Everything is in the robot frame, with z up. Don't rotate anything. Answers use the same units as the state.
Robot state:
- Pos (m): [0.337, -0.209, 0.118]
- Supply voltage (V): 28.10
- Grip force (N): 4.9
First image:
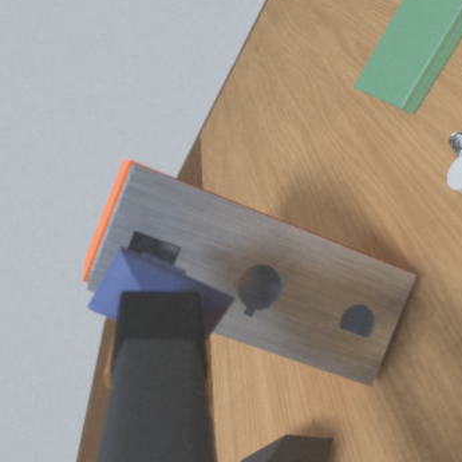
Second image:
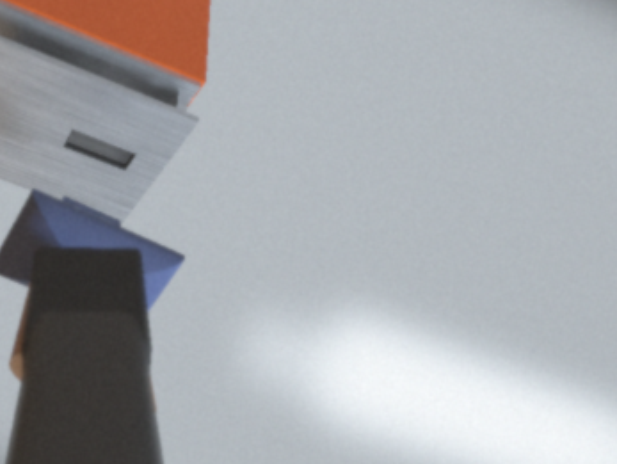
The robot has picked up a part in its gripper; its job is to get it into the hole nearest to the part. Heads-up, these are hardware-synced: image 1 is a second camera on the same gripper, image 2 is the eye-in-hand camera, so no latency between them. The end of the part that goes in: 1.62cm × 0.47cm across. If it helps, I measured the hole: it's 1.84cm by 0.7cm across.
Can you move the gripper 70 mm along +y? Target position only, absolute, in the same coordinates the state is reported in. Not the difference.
[0.337, -0.139, 0.118]
